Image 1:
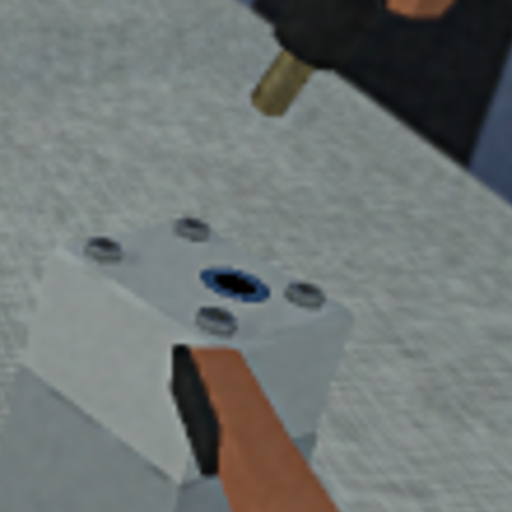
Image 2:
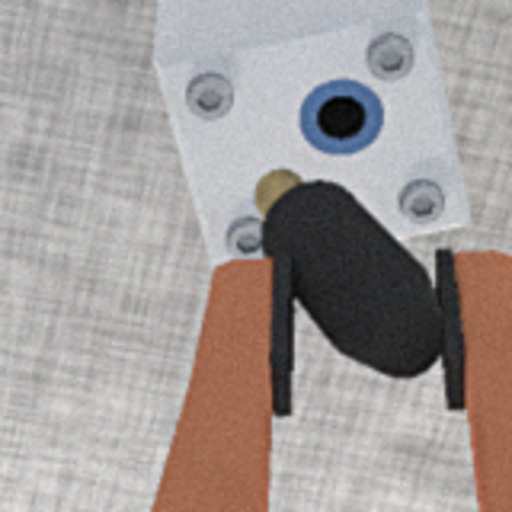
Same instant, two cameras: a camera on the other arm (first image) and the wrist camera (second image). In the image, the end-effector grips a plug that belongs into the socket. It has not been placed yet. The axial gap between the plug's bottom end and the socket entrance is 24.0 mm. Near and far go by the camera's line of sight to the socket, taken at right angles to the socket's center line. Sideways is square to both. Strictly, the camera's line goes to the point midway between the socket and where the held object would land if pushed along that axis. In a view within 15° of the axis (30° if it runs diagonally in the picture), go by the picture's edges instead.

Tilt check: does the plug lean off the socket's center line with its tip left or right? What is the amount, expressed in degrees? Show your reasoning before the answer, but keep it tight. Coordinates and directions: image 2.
Tip at (276,190)
30 mm back along its center line: (384,313)
If it were straight, that would be at (286,359)
The difference has a component of 102.4 px right
At about 11.54 px/mm, that's 102.4 / 11.54 = 8.9 mm
Its back end leans asin(8.9 / 30) = 17° that way, so its tip points left
=> left, 17°
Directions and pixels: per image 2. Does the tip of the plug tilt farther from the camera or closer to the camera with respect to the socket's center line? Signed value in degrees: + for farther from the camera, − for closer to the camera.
+5
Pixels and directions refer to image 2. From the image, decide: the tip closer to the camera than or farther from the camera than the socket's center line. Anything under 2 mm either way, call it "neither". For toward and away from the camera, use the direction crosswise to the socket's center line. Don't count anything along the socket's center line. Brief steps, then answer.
Image 2: tip at (276,190), socket at (341,117)
Image 1: tip at (264,108), socket at (235,284)
Let g be the gap along the axis, d the offset away from image 2's camera, and s the offset to the right in image 2
s ≈ -7.9 mm
In image 2 it looks 6.5 mm out along the axis: 0.45 g + 0.89 d + 0.04 s = 6.5
In image 1 it looks 25.4 mm out along the axis: 0.91 g - 0.32 d - 0.27 s = 25.4
Solving: g = 24.0 mm, d = -4.5 mm
=> closer
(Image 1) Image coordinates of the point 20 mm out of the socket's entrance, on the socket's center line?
(273,159)
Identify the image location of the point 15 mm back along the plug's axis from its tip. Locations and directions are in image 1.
(322,24)
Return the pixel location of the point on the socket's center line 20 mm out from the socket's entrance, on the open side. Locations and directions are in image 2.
(353,201)
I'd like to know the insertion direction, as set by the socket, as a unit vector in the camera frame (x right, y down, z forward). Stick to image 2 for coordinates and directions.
[-0.06, -0.41, 0.91]
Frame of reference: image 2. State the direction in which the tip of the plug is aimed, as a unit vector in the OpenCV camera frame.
[-0.34, -0.27, 0.90]
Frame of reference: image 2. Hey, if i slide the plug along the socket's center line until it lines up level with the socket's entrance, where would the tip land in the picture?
(270,90)
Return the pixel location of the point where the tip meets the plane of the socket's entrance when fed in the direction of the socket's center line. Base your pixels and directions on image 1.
(220,255)
